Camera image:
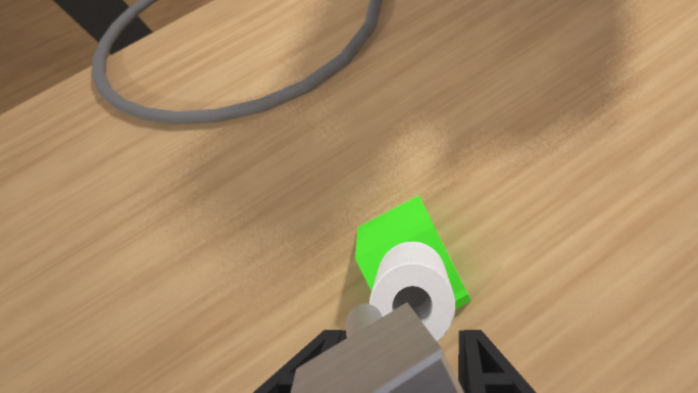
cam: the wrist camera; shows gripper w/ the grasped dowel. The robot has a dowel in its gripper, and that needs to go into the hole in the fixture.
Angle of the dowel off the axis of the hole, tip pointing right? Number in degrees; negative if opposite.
-8
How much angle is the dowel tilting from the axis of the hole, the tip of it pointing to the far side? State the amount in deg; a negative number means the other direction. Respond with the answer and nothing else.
+6
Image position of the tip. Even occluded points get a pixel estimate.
x=364, y=322
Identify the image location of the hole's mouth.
x=412, y=306
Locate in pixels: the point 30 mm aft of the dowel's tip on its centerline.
x=376, y=371
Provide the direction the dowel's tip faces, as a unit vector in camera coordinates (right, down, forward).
[-0.20, 0.18, 0.96]
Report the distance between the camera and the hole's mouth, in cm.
11.7 cm
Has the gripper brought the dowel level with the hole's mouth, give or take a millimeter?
No
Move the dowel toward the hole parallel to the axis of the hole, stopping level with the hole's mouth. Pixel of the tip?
x=368, y=305
